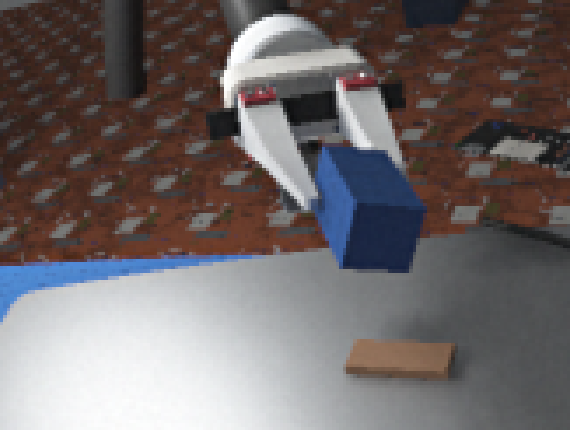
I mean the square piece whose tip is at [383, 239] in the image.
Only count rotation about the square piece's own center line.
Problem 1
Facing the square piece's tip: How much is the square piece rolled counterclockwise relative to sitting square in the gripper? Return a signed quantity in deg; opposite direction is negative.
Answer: -16.1
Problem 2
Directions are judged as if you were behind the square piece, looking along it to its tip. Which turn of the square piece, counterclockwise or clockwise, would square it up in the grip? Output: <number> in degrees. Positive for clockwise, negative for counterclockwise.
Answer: +16.1
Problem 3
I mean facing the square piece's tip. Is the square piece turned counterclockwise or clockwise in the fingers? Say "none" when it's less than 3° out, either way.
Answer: Clockwise
